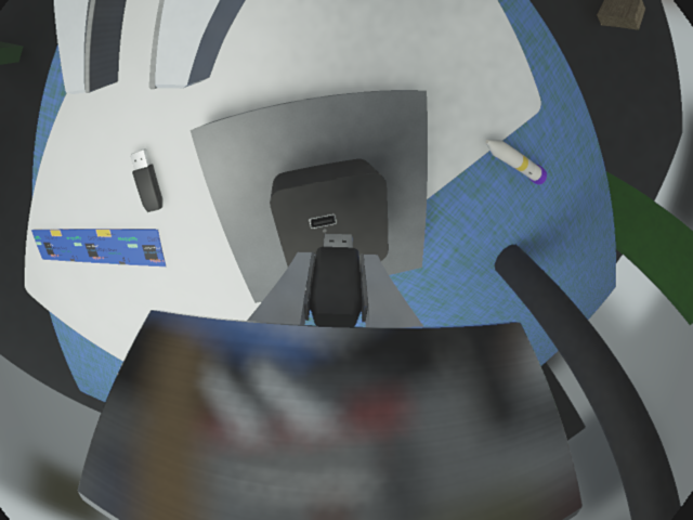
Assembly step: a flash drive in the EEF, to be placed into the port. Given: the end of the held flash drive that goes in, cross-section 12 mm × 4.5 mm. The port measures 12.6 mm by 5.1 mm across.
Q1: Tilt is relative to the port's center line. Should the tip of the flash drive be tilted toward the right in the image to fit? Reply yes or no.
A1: no
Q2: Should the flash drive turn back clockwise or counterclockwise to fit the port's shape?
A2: counterclockwise
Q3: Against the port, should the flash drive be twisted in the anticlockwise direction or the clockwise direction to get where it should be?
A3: anticlockwise
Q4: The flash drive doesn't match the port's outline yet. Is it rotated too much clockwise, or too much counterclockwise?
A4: It's rotated too much clockwise.
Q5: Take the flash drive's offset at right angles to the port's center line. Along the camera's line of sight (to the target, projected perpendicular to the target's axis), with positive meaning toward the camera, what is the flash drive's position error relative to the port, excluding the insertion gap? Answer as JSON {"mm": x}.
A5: {"mm": 1}
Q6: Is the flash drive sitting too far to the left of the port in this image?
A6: No
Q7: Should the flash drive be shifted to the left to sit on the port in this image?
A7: Yes
